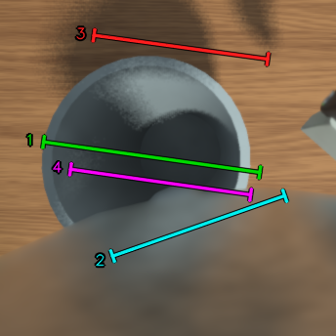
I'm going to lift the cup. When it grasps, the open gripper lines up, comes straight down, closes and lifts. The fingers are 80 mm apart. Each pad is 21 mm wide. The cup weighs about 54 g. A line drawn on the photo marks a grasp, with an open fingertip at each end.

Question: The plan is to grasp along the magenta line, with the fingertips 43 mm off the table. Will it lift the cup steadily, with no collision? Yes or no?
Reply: Yes
